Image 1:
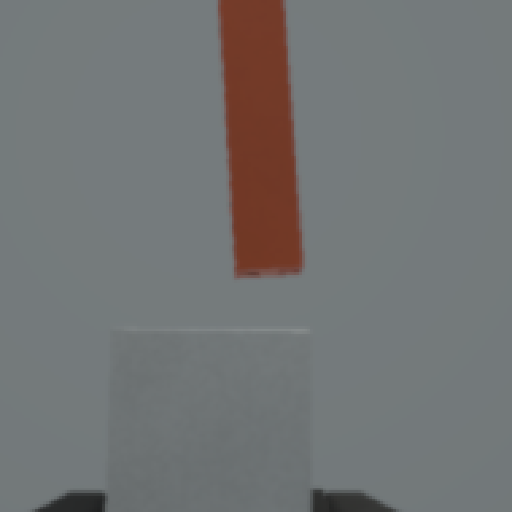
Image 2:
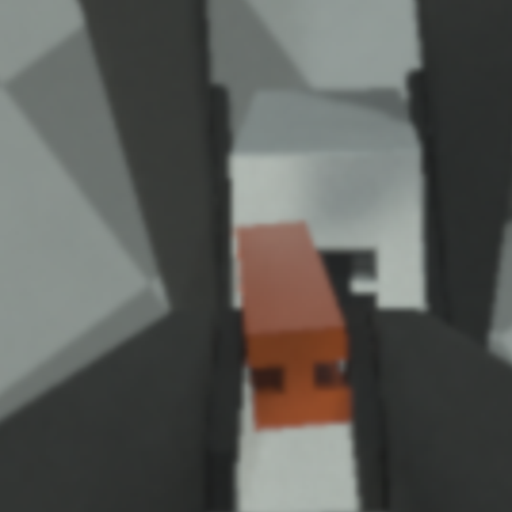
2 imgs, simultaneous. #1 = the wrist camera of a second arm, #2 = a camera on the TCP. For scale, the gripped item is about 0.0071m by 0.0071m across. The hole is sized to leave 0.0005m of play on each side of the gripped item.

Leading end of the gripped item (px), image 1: [268, 272]
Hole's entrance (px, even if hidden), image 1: [208, 340]
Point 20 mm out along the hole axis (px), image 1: [210, 161]
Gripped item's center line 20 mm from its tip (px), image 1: [256, 91]
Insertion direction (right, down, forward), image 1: [-0.01, 0.97, -0.24]
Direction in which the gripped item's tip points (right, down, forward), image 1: [0.06, 0.97, -0.22]
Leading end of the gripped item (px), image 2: [272, 258]
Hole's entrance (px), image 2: [339, 287]
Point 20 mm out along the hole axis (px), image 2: [340, 331]
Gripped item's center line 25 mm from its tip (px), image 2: [283, 306]
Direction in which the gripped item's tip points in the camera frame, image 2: [-0.05, 0.06, 1.00]
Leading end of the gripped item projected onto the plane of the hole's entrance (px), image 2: [275, 245]
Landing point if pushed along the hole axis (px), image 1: [268, 337]

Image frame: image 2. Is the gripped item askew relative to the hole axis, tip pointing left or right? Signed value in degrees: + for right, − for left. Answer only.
-4

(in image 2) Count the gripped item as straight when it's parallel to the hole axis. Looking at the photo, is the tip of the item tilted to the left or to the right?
To the left.

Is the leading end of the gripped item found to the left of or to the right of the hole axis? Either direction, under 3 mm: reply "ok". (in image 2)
Left

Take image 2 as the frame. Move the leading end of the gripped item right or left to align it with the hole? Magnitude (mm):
6.8 mm right

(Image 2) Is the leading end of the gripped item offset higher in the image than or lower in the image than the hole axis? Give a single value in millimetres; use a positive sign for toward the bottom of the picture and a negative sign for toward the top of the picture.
-4.3

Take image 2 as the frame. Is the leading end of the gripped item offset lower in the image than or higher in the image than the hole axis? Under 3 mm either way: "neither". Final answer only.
Higher

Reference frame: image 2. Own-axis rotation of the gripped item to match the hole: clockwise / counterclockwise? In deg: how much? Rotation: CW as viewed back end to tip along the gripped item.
3° clockwise

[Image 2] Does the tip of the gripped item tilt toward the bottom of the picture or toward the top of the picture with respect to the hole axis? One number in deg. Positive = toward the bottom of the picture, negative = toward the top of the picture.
1

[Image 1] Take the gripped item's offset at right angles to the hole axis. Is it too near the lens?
Yes

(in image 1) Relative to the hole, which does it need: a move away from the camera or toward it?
away
